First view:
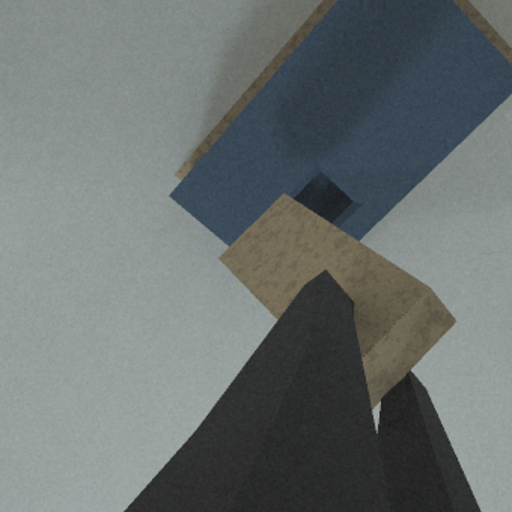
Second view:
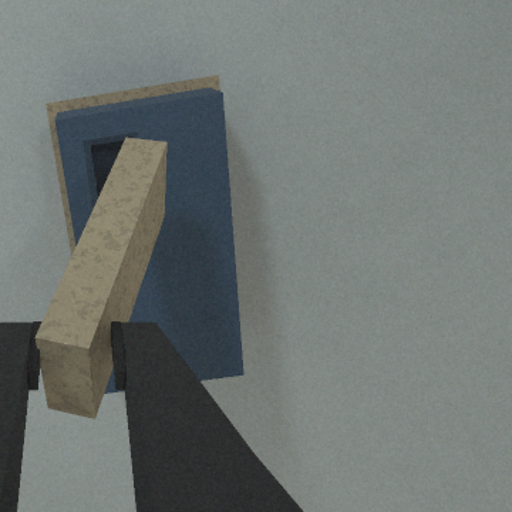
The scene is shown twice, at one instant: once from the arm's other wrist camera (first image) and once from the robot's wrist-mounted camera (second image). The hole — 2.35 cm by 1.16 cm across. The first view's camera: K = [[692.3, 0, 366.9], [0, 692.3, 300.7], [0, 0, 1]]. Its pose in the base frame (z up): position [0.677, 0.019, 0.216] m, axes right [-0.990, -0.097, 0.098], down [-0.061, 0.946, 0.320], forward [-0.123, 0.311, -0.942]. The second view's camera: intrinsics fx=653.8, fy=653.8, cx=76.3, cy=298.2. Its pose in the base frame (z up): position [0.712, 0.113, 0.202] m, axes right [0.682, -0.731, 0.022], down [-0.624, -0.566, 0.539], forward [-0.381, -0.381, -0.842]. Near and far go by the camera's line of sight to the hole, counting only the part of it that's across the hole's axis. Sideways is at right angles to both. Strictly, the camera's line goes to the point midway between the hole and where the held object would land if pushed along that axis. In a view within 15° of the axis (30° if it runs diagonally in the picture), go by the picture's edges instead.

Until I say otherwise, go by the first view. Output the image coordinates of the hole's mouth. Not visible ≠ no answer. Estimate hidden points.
[305, 219]
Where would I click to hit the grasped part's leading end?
[263, 238]
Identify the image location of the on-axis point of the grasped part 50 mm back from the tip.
[365, 323]
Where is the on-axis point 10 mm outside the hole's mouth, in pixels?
[301, 233]
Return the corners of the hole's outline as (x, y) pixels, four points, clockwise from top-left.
[319, 172], [353, 203], [292, 264], [259, 235]
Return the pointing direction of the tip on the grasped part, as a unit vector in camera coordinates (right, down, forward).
[-0.48, -0.37, 0.79]
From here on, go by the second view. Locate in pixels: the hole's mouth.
[118, 187]
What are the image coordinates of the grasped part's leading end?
[146, 178]
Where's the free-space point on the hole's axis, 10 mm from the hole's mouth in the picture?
[120, 195]
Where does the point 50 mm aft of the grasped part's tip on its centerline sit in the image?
[85, 332]
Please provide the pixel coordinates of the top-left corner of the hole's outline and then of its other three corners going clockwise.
[90, 146], [134, 139], [145, 226], [103, 232]
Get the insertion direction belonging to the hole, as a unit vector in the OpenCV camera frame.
[0.01, -0.37, 0.93]
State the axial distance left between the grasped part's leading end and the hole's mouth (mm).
16.2 mm
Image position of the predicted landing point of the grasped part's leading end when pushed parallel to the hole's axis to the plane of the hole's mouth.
[140, 165]
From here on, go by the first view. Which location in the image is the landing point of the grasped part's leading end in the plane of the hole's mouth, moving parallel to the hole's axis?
[274, 215]
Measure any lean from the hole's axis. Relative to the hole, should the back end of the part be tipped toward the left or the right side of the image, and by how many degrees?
Toward the left side, 28 degrees
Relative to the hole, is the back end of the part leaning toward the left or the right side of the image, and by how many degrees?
Toward the right side, 28 degrees
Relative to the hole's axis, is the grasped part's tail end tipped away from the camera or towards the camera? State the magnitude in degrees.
Towards, 15 degrees
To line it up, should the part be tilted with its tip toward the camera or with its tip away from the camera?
Tilt it 15° with its tip toward the camera.
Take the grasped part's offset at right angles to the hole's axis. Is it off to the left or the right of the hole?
left
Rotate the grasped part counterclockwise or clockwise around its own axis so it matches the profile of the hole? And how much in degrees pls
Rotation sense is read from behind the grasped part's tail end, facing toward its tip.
Counterclockwise, 9 degrees
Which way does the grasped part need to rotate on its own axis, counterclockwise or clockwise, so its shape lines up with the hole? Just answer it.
Counterclockwise
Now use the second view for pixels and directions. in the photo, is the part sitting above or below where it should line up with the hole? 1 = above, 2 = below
1
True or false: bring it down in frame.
True
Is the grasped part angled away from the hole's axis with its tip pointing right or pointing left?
Right
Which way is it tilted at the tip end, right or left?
right
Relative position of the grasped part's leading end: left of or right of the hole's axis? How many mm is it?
Right, 5.7 mm
